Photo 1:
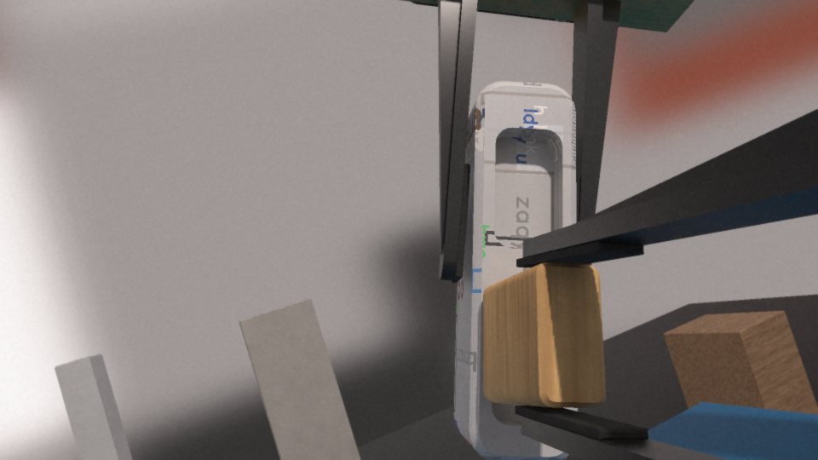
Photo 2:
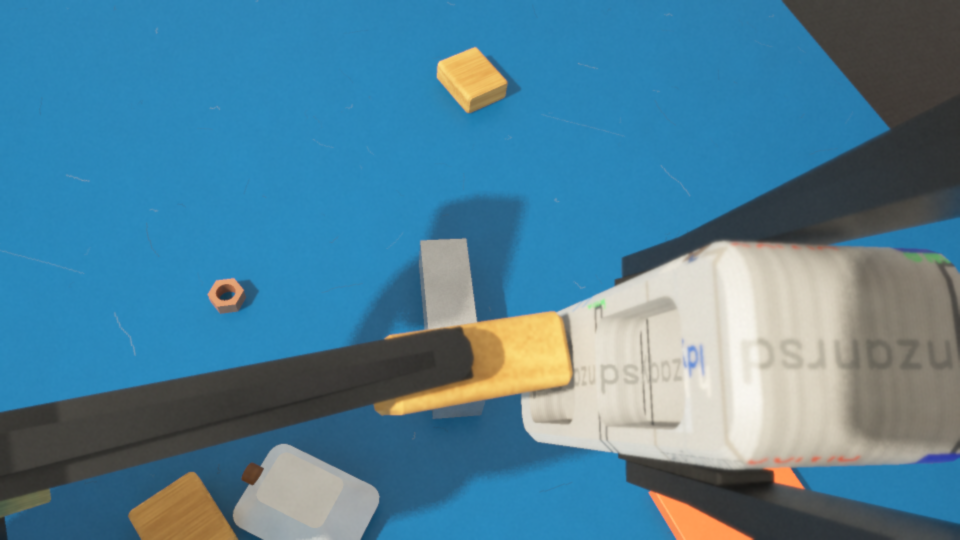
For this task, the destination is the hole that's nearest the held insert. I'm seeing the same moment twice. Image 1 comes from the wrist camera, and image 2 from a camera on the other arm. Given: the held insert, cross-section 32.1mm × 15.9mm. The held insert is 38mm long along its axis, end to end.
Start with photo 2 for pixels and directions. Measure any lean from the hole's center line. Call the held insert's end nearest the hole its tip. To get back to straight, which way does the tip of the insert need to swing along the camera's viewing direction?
Toward the camera
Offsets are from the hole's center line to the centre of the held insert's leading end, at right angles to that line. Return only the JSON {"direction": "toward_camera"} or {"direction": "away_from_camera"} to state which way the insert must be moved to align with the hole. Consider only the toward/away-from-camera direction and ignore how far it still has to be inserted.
{"direction": "away_from_camera"}
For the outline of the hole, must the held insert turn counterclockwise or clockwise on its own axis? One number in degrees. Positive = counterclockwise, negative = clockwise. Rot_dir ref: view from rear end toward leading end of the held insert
0
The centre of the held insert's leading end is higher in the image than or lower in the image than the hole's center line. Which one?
higher
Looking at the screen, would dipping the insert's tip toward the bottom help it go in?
Yes
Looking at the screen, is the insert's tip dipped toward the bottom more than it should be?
No
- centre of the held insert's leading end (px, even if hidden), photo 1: (509, 343)
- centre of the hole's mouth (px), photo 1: (527, 359)
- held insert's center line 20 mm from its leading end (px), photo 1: (539, 338)
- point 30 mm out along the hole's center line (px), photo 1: (559, 365)
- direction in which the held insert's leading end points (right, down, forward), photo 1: [-0.23, 0.23, 0.95]
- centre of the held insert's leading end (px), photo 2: (542, 352)
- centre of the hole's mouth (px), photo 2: (549, 379)
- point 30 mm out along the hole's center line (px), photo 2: (422, 379)
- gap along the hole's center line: 3 mm
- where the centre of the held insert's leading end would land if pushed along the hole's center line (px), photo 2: (553, 352)
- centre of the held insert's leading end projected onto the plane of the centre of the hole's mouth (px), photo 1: (506, 343)
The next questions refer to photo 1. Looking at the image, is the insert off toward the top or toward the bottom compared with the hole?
It's off toward the top of the image.
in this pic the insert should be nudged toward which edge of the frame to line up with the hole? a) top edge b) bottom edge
b
